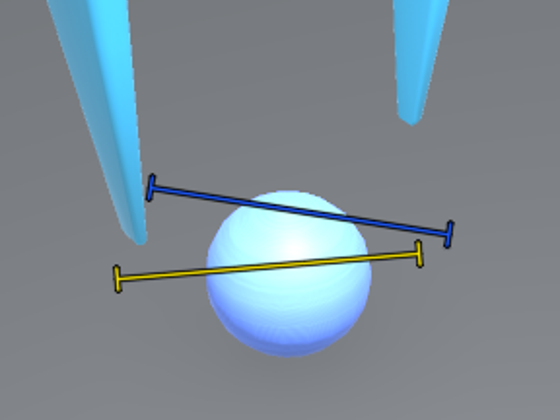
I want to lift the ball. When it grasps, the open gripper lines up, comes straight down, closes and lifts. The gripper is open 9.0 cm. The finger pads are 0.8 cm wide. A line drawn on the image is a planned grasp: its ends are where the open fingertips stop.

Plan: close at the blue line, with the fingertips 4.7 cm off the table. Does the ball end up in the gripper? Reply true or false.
false
